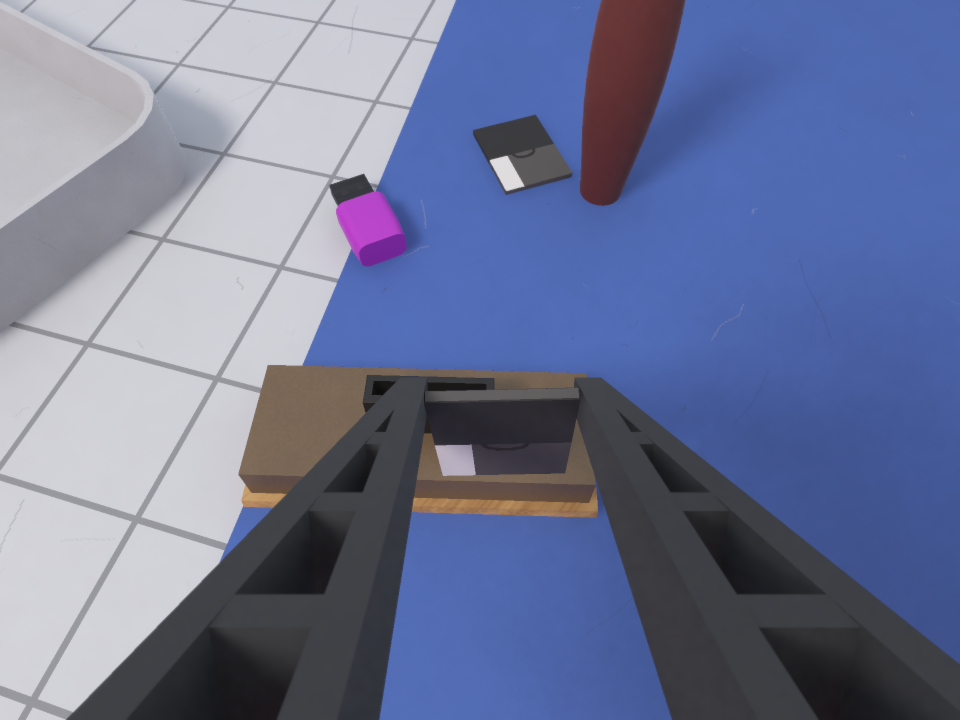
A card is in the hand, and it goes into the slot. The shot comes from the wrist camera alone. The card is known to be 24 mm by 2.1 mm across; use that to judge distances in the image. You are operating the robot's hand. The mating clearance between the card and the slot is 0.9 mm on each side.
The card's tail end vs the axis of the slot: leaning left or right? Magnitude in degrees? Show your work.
Leading end at (503, 469)
30 mm back along its center line: (501, 400)
If it were straight, that would be at (510, 387)
The difference has a component of 9.9 px left
At about 6.34 px/mm, that's 9.9 / 6.34 = 1.6 mm
Its tail end leans asin(1.6 / 30) = 3° that way, so its leading end points right
=> left, 3°
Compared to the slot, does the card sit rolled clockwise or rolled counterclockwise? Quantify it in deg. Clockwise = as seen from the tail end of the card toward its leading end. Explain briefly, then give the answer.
Across its leading end, its midline runs from (443, 471) to (564, 468)
Matched to the slot, that would run from (443, 469) to (564, 470)
So it's rolled about 2° counterclockwise
=> counterclockwise, 2°
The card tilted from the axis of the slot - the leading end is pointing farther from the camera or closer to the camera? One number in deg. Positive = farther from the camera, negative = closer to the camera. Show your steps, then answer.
If it were straight, the card would be seen about 26° from end-on
It's seen about 21° from end-on
Its tail end leans 26 - 21 = 5° closer to the camera, so its leading end points farther from the camera
=> 5
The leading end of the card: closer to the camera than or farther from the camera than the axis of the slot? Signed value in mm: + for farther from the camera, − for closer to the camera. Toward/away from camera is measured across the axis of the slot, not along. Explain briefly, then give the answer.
Leading end at (503, 469), slot at (429, 389)
Gap along the axis ≈ 6.0 mm
Pushed straight in, it lands at (502, 482)
Its miss has a component of 95.5 px closer to the camera
Scale that way ≈ 4.09 px/mm
Offset = 95.5 / 4.09 = 23.3 mm
=> -23.3
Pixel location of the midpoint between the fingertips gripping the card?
(500, 392)
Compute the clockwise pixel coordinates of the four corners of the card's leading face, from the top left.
(443, 466), (564, 463), (565, 473), (443, 476)
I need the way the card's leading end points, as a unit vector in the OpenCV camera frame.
[0.05, 0.50, 0.86]
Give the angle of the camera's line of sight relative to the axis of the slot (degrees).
33°
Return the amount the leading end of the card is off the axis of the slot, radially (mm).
27.8 mm
